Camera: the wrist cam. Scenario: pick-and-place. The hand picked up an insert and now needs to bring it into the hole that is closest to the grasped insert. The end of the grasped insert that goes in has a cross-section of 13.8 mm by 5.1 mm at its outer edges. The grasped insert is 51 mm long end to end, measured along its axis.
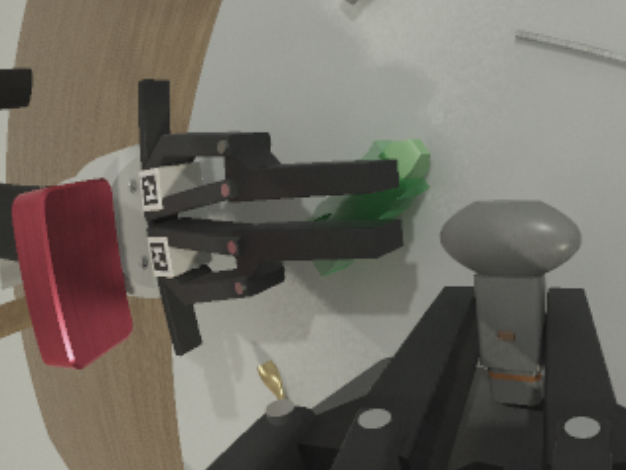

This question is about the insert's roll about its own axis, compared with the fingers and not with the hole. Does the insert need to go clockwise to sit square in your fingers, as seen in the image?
No

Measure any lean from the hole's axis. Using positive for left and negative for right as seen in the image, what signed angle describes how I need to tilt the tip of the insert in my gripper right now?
2°

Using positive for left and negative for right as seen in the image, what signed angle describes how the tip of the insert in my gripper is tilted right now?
-2°

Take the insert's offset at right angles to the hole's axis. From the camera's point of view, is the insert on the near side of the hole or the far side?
The near side.

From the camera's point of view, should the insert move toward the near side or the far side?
Toward the far side.

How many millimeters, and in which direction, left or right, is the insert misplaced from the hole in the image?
3.1 mm, left
